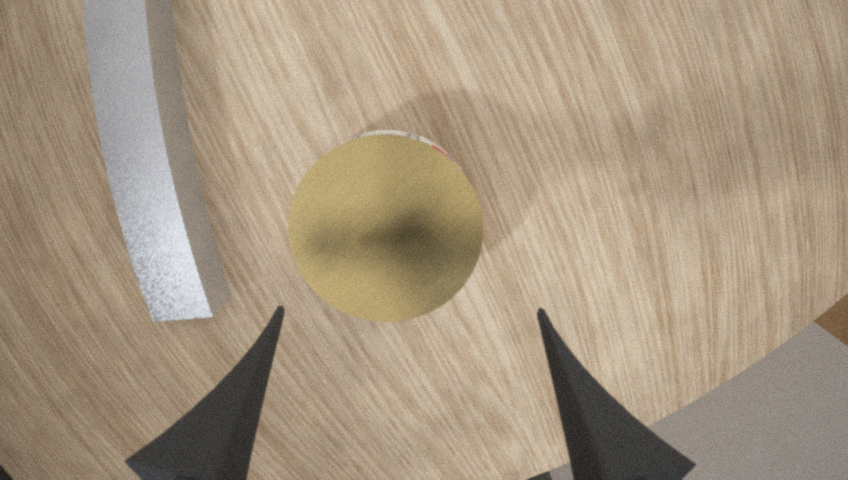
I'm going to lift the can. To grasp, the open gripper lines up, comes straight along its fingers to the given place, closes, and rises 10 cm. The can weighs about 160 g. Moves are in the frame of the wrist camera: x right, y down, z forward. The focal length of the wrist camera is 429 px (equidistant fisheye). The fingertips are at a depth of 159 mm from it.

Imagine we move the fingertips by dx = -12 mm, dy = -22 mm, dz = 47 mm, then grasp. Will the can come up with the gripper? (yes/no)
yes
